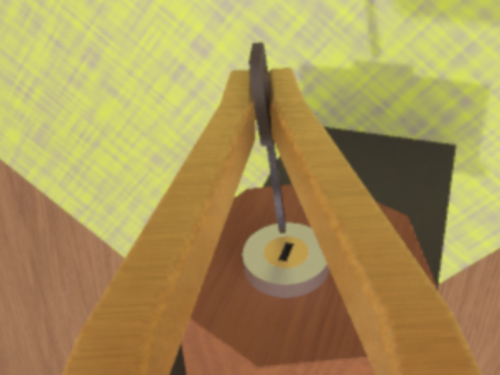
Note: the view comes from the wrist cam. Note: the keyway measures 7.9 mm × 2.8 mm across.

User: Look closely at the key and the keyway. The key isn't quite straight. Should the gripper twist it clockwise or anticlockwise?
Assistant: clockwise
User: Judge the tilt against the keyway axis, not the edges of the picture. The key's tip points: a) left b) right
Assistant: b
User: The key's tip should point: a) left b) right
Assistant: a
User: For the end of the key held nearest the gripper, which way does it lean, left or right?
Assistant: left
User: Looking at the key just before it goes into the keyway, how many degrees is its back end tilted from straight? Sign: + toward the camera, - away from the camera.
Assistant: -9°
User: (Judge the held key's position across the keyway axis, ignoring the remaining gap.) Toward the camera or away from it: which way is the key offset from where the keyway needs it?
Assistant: Away
